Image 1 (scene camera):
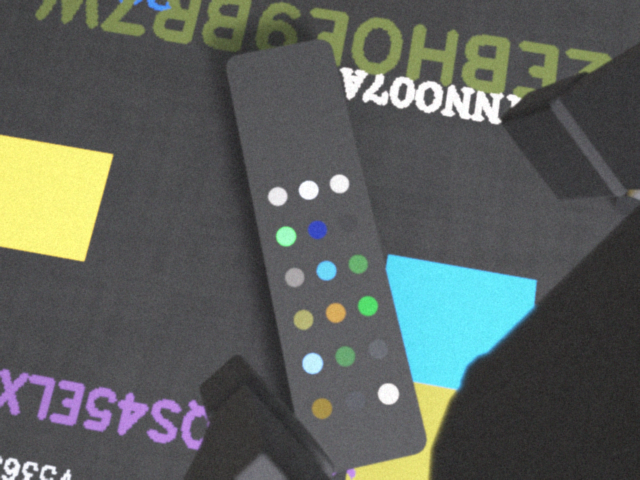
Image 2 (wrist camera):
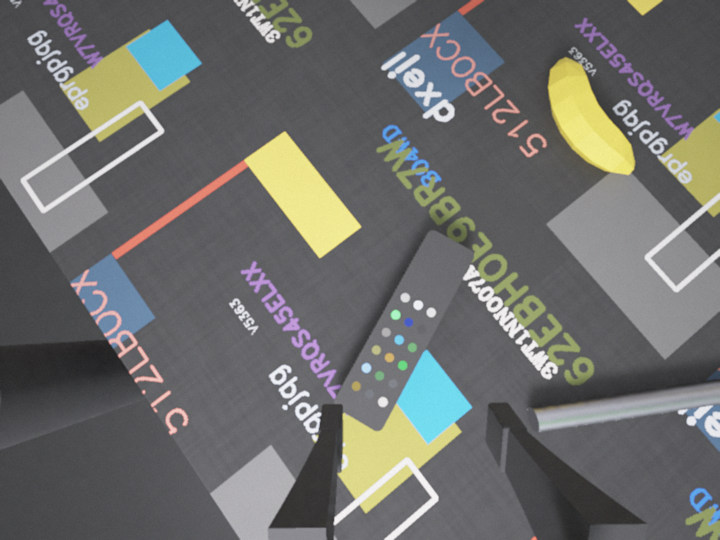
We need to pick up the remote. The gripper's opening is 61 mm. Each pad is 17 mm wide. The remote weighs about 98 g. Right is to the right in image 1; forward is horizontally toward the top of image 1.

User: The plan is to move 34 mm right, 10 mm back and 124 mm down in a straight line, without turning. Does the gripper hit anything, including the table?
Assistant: No.
